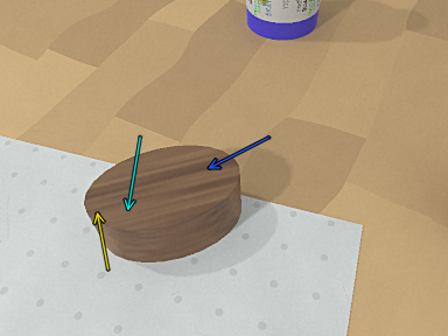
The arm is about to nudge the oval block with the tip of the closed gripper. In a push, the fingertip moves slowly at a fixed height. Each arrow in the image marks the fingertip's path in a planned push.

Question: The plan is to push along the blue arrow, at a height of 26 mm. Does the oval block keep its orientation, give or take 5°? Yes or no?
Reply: Yes
